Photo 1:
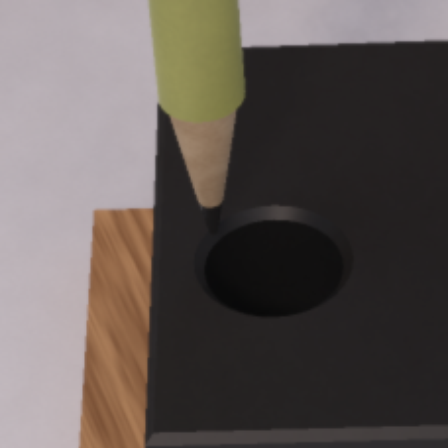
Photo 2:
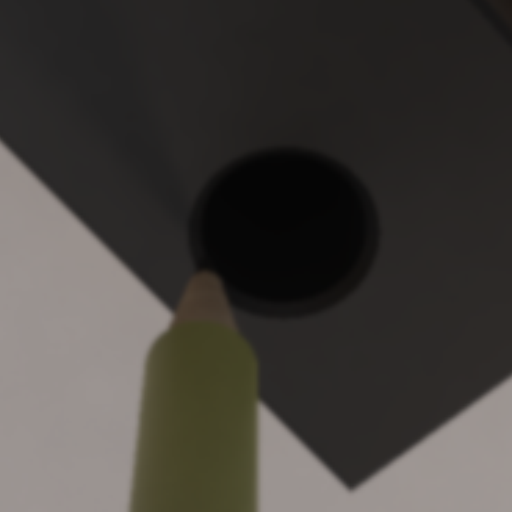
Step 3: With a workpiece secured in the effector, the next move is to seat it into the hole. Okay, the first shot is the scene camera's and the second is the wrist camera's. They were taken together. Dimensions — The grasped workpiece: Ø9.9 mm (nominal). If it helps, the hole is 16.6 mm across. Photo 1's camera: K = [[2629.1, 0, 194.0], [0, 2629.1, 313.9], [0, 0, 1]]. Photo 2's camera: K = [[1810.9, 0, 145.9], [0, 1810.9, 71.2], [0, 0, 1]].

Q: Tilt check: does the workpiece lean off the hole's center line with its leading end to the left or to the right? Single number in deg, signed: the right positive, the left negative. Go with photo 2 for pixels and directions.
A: 1
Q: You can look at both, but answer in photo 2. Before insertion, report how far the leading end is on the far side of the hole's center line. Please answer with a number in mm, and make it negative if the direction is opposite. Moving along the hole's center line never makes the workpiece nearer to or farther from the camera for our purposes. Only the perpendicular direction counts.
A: 1.7
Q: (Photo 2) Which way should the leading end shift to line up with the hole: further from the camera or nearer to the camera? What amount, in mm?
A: Nearer, 1.7 mm
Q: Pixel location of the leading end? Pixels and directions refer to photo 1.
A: x=213, y=231
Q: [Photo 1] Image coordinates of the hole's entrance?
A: x=273, y=260
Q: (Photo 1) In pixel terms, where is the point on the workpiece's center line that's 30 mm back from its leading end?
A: x=196, y=33
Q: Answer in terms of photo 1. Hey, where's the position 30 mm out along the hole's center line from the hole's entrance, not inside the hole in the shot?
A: x=263, y=66
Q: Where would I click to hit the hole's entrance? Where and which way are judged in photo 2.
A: x=283, y=234
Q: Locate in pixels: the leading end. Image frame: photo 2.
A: x=206, y=260
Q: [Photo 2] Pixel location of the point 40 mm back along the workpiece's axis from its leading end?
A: x=194, y=493
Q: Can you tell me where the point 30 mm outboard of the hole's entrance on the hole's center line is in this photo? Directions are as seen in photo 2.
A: x=298, y=395
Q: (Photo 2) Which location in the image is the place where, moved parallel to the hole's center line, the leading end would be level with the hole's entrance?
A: x=206, y=252
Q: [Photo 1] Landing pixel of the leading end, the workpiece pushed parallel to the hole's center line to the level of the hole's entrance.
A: x=214, y=241
